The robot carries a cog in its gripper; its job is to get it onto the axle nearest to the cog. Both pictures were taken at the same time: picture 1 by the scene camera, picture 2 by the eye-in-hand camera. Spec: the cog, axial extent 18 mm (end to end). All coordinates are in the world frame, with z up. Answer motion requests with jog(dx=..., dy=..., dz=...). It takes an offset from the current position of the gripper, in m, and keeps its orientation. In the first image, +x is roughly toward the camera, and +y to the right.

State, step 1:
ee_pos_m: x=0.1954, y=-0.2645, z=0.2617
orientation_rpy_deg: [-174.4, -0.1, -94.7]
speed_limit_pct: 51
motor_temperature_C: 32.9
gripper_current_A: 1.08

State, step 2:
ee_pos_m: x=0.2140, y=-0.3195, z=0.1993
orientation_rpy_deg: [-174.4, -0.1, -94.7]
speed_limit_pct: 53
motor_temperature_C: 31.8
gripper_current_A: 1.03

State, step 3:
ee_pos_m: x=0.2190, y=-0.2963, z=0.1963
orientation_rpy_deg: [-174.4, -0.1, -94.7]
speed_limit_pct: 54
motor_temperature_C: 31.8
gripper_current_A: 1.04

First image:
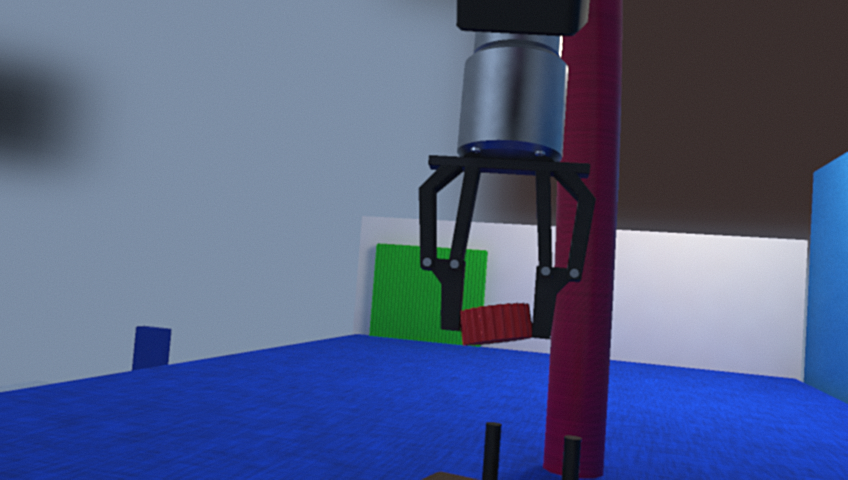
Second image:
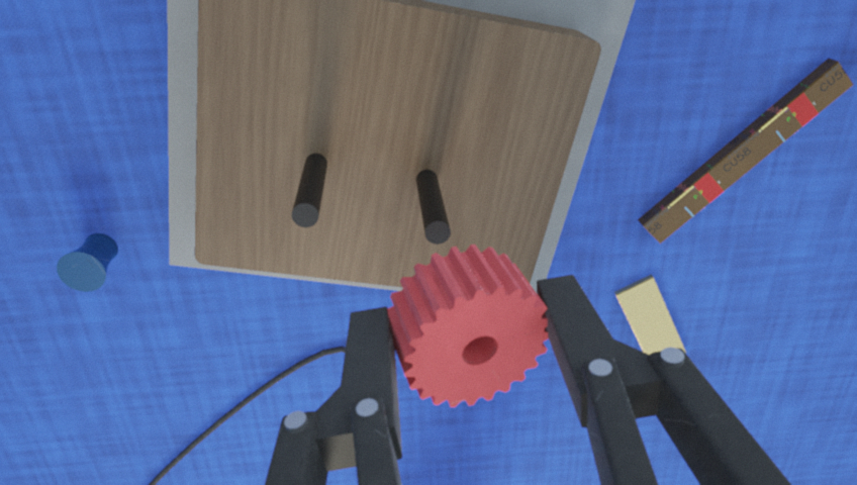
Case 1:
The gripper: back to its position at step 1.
jog(dx=-0.0236, dy=0.0318, dz=0.0654)

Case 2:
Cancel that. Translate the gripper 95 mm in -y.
jog(dx=0.0000, dy=-0.0950, dz=0.0000)
